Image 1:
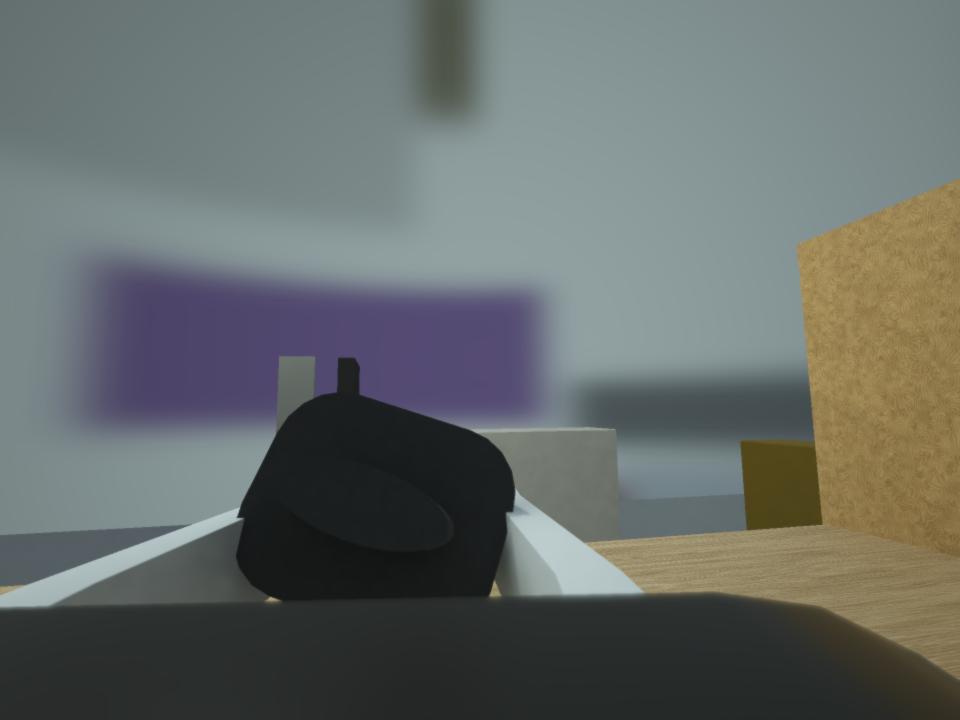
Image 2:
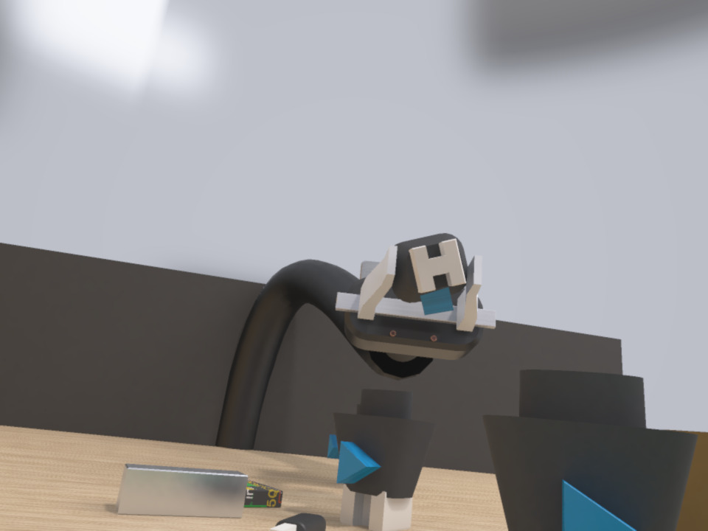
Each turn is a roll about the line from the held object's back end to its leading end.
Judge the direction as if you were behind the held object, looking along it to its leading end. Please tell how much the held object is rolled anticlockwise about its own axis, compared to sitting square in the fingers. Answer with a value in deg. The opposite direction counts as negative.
-19

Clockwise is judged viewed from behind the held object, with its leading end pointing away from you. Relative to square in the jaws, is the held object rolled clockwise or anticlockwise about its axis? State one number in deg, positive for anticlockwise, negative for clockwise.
-19

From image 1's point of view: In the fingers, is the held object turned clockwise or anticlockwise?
Clockwise

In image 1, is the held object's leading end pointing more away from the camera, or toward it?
Away

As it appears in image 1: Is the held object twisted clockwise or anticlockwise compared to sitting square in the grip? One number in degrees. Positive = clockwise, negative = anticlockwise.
19
